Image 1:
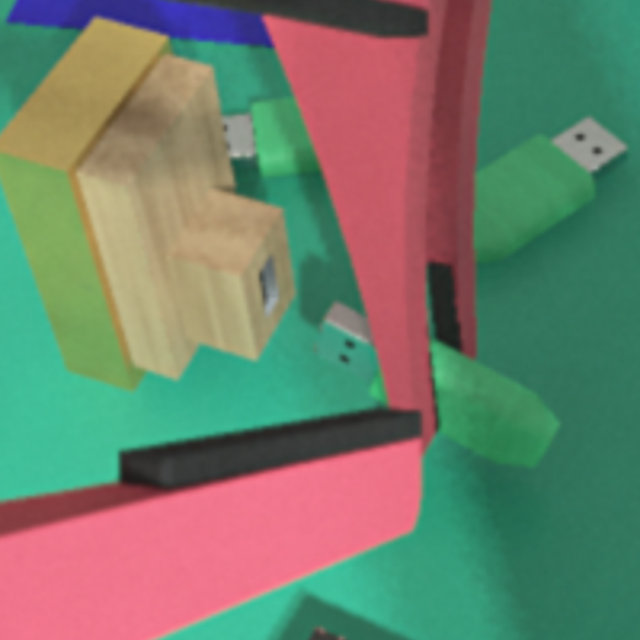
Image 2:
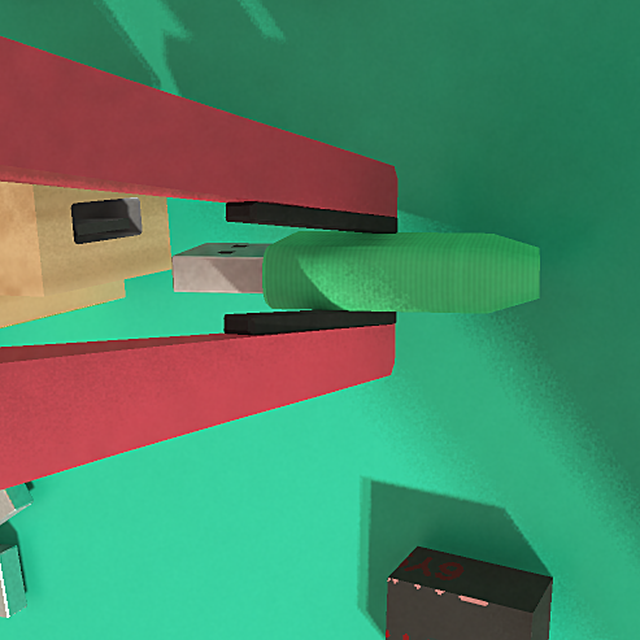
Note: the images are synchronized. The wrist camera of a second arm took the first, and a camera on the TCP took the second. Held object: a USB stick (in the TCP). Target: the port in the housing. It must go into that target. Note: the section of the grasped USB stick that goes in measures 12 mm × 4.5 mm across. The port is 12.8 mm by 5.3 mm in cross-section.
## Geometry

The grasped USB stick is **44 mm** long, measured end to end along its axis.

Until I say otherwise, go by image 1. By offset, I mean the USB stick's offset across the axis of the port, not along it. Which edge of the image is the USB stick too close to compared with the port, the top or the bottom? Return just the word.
bottom

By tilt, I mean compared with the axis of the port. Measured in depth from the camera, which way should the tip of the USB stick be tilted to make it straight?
Away from the camera

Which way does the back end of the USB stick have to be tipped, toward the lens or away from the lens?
Toward the lens

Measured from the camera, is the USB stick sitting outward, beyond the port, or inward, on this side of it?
Inward

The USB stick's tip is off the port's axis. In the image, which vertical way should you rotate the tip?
Down

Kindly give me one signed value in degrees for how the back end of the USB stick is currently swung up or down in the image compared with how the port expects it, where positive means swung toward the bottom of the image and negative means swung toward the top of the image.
+11.0°
